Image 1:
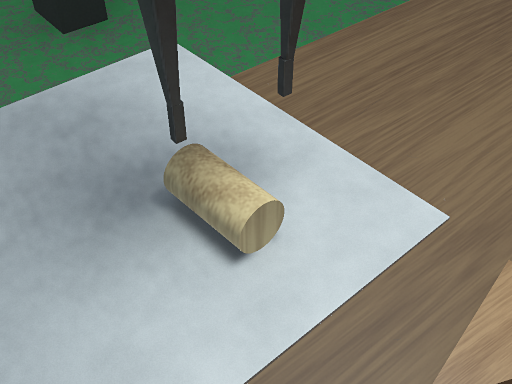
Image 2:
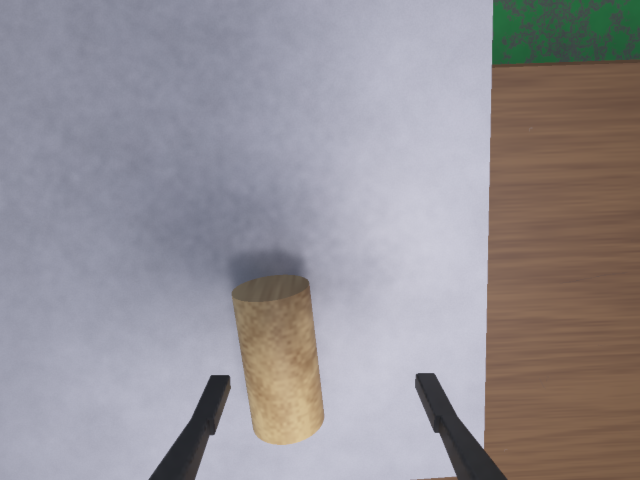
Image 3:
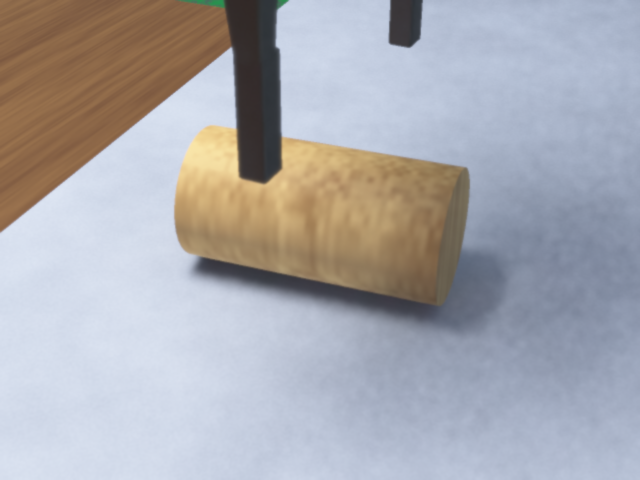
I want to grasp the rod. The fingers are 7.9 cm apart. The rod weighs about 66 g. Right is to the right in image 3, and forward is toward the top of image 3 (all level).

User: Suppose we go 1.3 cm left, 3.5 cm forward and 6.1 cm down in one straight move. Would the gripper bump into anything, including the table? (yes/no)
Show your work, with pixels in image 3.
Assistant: Path of the gripper's tip: (342, 99) to (297, 228)
Height above the table: 7.1 cm to 1.1 cm
Nothing is in the way.
Answer: no
